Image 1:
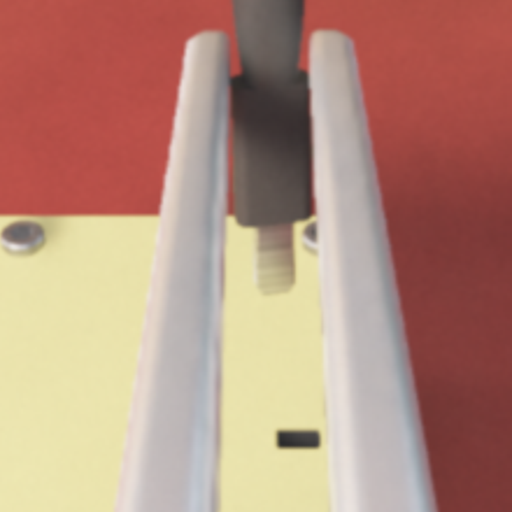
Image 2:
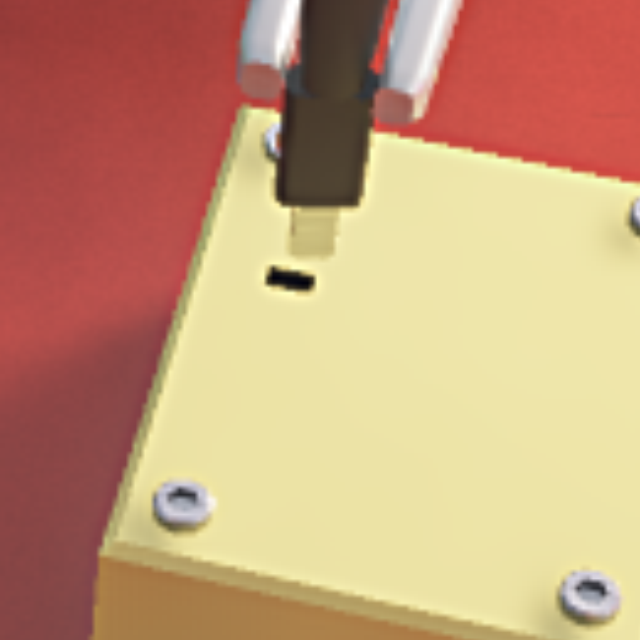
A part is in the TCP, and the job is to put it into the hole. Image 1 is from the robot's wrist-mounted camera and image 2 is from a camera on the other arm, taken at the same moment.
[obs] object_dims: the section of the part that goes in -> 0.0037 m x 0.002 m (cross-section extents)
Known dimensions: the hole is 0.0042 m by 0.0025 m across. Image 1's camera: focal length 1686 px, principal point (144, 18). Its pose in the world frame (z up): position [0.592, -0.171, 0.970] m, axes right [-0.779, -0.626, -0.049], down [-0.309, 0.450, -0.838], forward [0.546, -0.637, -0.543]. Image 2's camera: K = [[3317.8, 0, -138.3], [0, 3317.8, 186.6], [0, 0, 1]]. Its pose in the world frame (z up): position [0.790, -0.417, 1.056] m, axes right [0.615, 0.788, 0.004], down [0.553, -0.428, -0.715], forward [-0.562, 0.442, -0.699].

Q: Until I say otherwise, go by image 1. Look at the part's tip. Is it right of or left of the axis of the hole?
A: Left

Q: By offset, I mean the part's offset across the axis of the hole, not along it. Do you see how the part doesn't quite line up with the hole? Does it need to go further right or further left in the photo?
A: It needs to go further right.

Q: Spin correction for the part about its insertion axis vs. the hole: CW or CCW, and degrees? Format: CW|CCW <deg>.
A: CW 12

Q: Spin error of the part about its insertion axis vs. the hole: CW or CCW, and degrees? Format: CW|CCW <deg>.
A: CCW 12

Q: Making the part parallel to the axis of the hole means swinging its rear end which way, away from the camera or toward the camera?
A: Toward

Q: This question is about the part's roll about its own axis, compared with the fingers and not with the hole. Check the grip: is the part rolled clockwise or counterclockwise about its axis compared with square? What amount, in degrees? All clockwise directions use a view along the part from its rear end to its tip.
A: Counterclockwise, 11°

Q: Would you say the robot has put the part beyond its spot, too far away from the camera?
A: Yes
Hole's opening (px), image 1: (298, 439)
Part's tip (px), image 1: (274, 290)
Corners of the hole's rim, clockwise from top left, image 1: (275, 428), (320, 429), (321, 449), (275, 449)
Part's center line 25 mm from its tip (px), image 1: (269, 50)
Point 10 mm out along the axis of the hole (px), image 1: (298, 361)
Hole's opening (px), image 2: (290, 280)
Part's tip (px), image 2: (310, 251)
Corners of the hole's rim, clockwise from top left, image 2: (269, 264), (317, 274), (311, 295), (263, 285)
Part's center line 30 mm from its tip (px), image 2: (341, 16)
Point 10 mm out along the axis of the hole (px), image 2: (301, 197)
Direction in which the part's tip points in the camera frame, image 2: [0.03, 0.60, 0.80]
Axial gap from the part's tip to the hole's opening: 1.16 cm
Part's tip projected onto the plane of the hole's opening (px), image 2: (296, 348)
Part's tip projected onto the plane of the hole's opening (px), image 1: (275, 379)

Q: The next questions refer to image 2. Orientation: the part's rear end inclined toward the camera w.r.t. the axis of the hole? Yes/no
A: Yes
